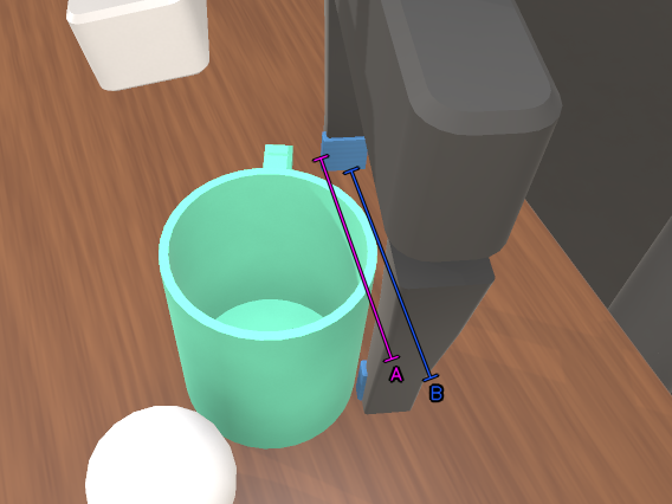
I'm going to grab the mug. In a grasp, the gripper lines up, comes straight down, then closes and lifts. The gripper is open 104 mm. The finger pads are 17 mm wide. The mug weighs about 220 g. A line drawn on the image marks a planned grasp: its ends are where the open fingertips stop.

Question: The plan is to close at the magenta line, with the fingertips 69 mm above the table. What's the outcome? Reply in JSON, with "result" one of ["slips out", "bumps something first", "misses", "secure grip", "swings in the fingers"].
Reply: {"result": "slips out"}
